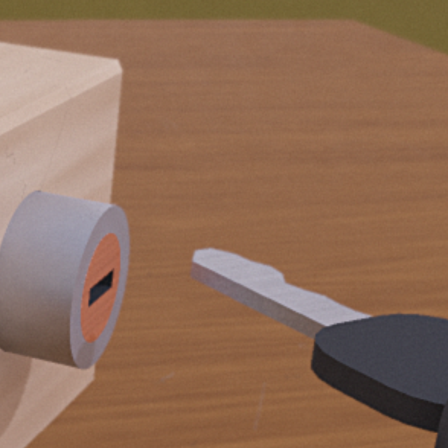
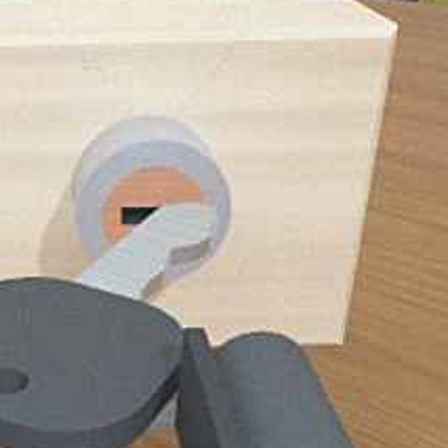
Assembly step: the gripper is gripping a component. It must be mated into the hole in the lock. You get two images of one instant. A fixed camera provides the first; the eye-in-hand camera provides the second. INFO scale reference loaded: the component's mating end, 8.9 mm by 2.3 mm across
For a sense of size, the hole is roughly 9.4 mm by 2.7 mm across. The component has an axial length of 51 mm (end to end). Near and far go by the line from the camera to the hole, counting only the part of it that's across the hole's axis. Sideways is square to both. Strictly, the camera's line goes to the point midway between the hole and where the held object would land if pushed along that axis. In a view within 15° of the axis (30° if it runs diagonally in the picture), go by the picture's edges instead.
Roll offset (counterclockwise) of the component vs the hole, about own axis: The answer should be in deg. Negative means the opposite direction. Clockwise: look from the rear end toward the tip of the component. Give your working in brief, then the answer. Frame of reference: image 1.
Across its tip, its midline runs from x=200, y=265 to x=203, y=249
Matched to the hole, that would run from x=200, y=265 to x=202, y=249
So it's rolled about 1° clockwise
So: -1
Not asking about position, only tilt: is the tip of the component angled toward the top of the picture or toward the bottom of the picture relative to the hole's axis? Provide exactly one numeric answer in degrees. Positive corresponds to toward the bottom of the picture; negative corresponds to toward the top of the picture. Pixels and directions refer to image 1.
-11
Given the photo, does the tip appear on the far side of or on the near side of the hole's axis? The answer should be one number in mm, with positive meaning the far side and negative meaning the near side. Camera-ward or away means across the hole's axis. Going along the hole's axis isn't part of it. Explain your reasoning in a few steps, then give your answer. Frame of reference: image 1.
Image 1: tip at x=201, y=257, hole at x=100, y=287
Image 2: tip at x=203, y=212, hole at x=153, y=215
Let g be the gap along the axis, d the offset away from image 1's camera, and s the offset downward in image 1
s ≈ -6.6 mm
In image 1 it looks 12.1 mm out along the axis: 0.96 g + 0.29 d = 12.1
In image 2 it looks 6.0 mm across the axis (right is positive): 0.77 d - 0.64 s = 6.0
Solving: g = 11.9 mm, d = 2.3 mm
So: 2.3
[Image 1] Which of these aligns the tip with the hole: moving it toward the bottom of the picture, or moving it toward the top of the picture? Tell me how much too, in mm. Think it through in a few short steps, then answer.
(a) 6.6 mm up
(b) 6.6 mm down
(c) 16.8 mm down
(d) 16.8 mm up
Tip at x=201, y=257, hole at x=100, y=287
Gap along the axis ≈ 12.0 mm
Pushed straight in, it lands at x=115, y=240
Its miss has a component of 49.1 px toward the top of the picture
Scale that way ≈ 7.49 px/mm
Offset = 49.1 / 7.49 = 6.6 mm
So: b
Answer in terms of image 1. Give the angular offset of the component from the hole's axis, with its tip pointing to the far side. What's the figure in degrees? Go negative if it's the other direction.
30
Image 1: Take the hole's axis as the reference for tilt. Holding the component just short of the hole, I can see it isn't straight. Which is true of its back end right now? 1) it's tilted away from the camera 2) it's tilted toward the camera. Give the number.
2
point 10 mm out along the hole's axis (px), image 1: x=172, y=302
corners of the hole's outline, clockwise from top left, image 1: x=89, y=288, x=113, y=268, x=111, y=286, x=87, y=308
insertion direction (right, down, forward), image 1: [-0.90, -0.19, 0.39]
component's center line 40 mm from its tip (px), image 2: x=44, y=361
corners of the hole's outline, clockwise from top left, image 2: x=121, y=207, x=187, y=205, x=185, y=223, x=120, y=224
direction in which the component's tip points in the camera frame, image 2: [0.53, -0.43, 0.73]
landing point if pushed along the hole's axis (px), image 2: x=187, y=179
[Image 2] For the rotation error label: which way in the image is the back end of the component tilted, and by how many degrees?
Left, 30°
